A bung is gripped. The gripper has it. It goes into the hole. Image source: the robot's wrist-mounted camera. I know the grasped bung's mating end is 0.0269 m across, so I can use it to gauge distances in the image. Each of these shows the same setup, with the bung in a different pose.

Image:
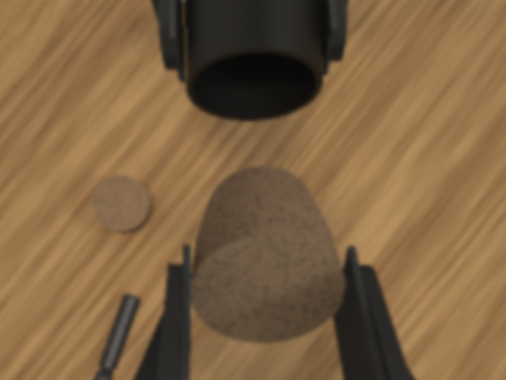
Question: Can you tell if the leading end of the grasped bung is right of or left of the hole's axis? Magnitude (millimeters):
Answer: right, 0.3 mm
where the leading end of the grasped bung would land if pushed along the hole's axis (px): [255, 82]
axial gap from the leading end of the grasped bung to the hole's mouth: 29.4 mm

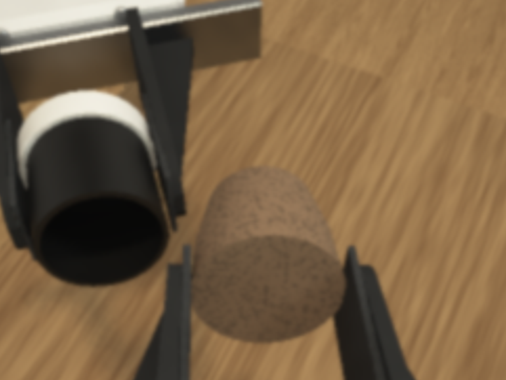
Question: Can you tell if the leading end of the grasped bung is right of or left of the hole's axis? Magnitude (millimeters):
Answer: right, 34.4 mm
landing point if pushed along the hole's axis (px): [249, 183]
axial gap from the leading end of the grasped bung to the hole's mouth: 8.4 mm

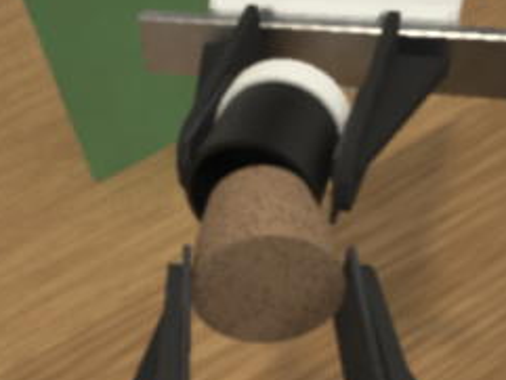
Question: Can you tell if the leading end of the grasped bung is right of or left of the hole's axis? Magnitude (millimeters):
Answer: right, 3.0 mm
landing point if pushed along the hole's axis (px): [268, 192]
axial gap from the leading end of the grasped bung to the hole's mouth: 6.4 mm

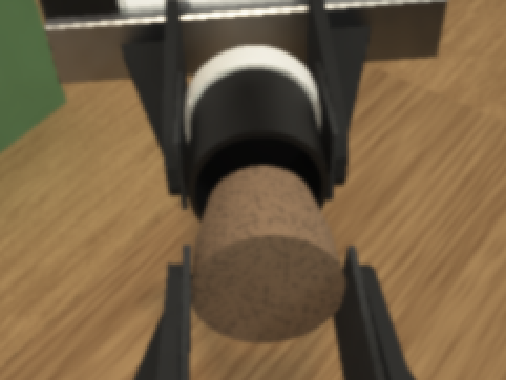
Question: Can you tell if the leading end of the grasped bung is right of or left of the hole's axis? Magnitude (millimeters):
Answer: 0.0 mm
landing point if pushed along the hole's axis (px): [258, 192]
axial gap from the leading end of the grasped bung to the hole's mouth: 6.1 mm

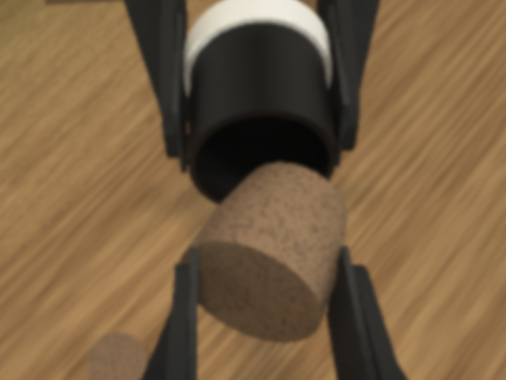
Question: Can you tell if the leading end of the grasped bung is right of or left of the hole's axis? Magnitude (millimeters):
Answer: right, 6.2 mm
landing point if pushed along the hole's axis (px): [292, 177]
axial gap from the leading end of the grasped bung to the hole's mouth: 7.4 mm

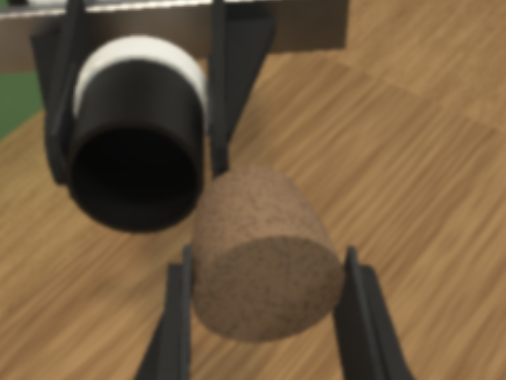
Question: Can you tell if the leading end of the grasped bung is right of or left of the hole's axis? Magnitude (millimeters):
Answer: right, 24.3 mm
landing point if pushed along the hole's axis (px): [246, 182]
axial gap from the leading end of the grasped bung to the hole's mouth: 9.3 mm

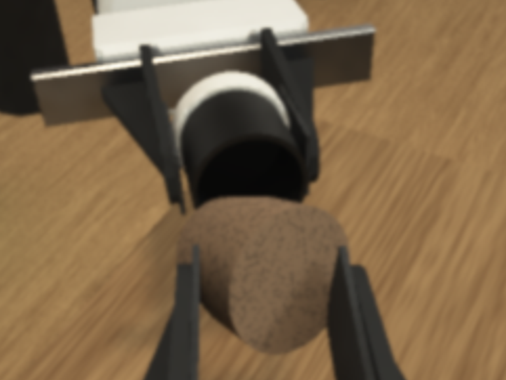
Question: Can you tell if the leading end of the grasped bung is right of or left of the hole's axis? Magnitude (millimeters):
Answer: left, 10.7 mm
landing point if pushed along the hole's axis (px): [201, 177]
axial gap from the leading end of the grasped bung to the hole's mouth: 29.8 mm
